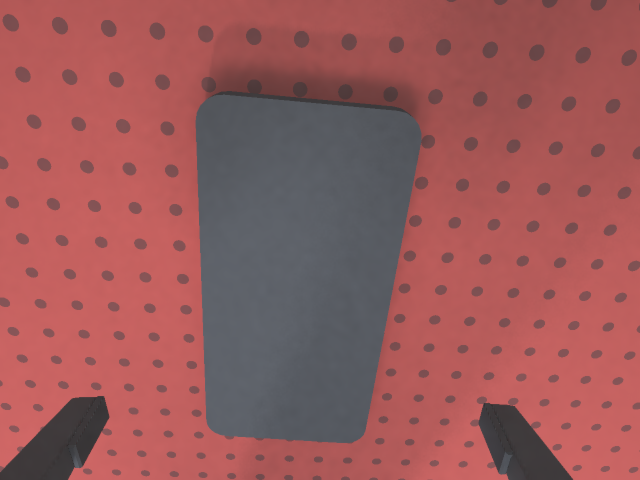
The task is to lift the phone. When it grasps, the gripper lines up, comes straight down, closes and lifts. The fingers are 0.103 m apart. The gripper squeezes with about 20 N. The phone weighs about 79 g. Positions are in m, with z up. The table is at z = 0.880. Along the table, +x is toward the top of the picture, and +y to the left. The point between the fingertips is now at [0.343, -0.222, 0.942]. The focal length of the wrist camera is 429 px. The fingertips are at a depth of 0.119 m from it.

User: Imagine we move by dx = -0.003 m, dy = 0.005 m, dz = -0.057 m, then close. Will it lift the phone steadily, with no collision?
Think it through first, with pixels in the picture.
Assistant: Open fingertips: [160, 298] and [418, 304]
Their height above the table: 0.005 m
Way in: clear.
The fingers overlap it by 0.004 m from their tips.
Width at the pads: 0.072 m
Once gripped, the pads press on it head-on.
Weight: about 79 g
Center of mass: [296, 298], 0.003 m horizontally from the middle of where it's gripped
The pads can hold that.
Answer: Yes
